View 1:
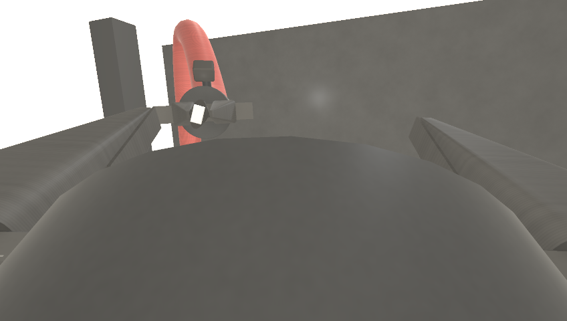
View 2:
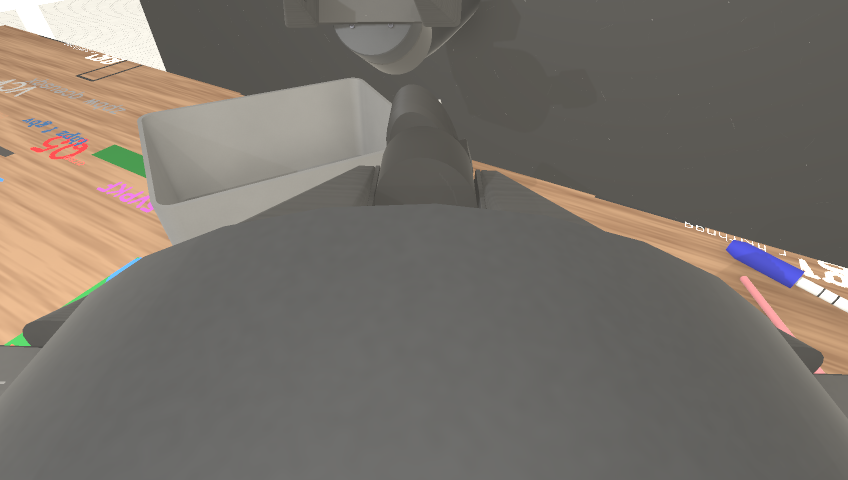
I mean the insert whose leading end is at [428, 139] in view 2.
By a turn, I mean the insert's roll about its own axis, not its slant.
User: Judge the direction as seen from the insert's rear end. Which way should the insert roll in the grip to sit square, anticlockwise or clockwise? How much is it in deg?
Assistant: 18° clockwise
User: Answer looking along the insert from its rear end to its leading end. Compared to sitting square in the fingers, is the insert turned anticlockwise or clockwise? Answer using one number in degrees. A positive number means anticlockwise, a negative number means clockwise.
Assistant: +18
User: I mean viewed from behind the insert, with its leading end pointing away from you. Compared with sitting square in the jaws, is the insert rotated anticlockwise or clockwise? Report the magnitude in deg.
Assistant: 18° anticlockwise
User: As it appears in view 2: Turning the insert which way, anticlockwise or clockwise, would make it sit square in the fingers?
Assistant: Clockwise
